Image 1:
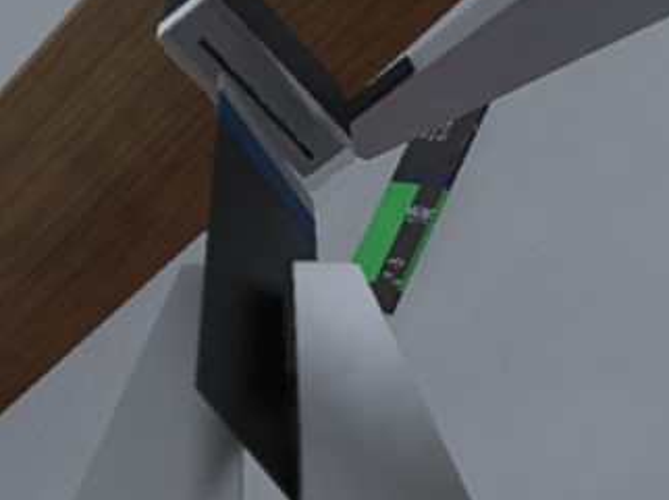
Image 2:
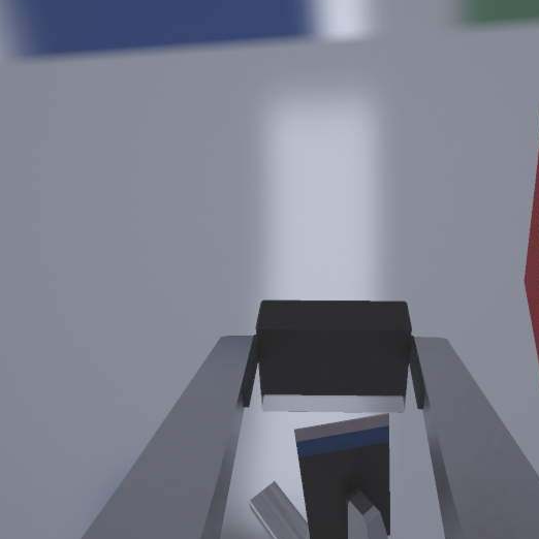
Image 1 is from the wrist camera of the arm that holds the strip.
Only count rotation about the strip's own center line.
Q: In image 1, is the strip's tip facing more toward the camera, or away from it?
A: away
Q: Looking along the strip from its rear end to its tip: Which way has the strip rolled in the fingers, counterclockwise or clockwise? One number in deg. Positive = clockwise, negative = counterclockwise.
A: -31
